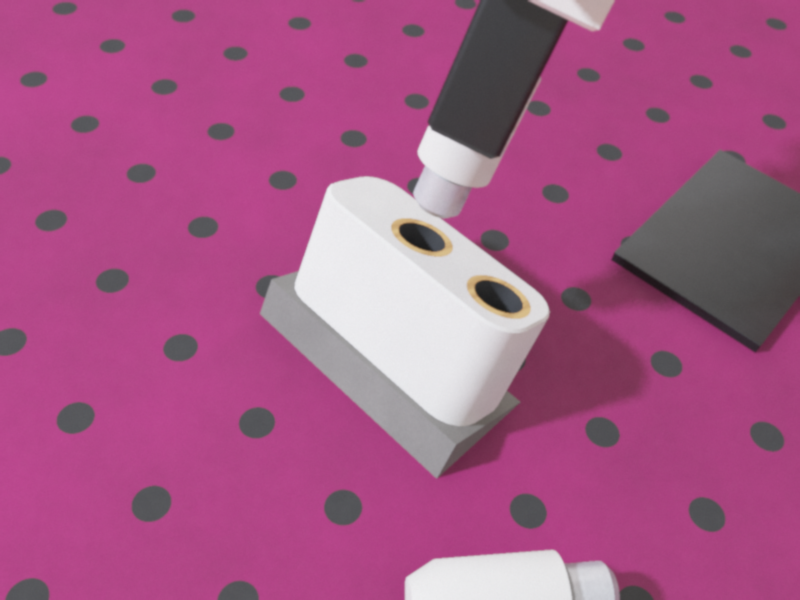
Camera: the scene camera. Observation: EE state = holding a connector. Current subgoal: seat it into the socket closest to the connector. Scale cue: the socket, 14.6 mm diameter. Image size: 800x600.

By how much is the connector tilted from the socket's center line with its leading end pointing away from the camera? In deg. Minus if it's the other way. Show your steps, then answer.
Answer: If it were straight, the connector would be seen about 64° from end-on
It's seen about 64° from end-on
Its rear end leans 64 - 64 = 0°
Final answer: 0

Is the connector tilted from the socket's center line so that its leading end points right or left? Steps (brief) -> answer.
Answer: Leading end at (434, 207)
10 mm back along its center line: (448, 177)
If it were straight, that would be at (447, 177)
The difference has a component of 1.0 px right
At about 3.68 px/mm, that's 1.0 / 3.68 = 0.3 mm
Its rear end leans asin(0.3 / 10) = 2° that way, so its leading end points left
Final answer: Left

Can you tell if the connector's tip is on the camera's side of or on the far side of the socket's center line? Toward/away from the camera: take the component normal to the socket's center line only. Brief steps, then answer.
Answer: Leading end at (434, 207), socket at (422, 236)
Gap along the axis ≈ 11.2 mm
Pushed straight in, it lands at (419, 240)
Its miss has a component of 4.3 px towards the camera
Scale that way ≈ 1.64 px/mm
Offset = 4.3 / 1.64 = 2.6 mm
Final answer: Camera's side
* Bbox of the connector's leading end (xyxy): [417, 197, 450, 218]
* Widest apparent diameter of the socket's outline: 50 px
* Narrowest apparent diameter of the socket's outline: 24 px
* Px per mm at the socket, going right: 3.5
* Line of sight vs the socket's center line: 62°
